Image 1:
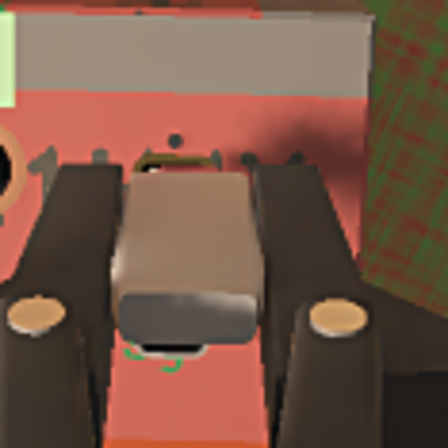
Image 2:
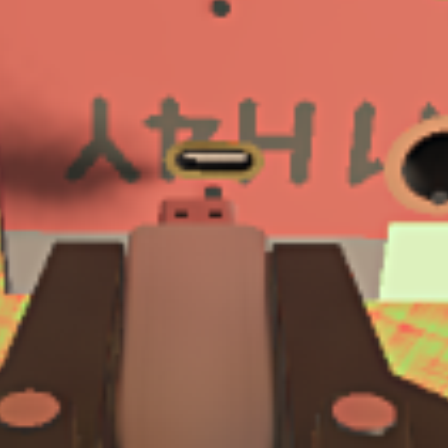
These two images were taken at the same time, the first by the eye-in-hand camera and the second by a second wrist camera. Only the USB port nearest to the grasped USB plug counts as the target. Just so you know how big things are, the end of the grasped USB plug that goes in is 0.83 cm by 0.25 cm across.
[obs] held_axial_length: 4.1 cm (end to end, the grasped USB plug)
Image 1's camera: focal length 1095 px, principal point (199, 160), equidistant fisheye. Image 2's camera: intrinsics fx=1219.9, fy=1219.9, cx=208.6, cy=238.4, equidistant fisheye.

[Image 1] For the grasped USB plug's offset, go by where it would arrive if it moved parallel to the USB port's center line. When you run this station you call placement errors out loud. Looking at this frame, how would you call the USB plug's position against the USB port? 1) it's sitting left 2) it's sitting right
2
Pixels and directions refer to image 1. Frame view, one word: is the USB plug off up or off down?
up
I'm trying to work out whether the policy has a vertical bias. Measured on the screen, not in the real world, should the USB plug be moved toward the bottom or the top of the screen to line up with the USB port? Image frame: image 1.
Bottom
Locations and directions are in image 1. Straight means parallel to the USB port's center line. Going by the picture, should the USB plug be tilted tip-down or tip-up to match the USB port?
tip-down
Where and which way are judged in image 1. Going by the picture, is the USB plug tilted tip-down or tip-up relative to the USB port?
tip-up
